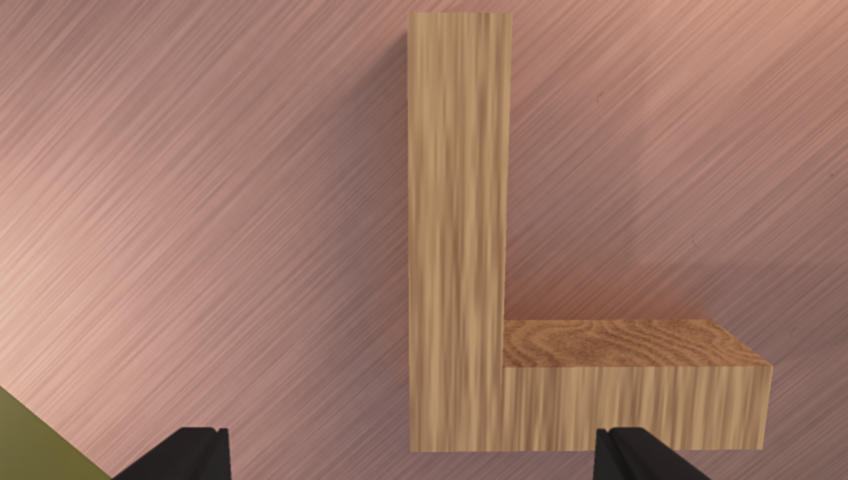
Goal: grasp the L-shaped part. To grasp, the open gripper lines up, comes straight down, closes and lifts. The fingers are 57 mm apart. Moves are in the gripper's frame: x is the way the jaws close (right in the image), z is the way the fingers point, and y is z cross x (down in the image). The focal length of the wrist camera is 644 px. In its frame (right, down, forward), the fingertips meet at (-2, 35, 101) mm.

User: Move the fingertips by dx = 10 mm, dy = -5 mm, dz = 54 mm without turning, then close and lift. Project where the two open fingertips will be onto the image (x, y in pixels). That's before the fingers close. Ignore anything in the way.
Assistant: (336, 316) and (576, 317)

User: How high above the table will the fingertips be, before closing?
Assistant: 30 mm

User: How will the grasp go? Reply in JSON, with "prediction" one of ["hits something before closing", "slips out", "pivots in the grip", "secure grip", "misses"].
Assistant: {"prediction": "secure grip"}
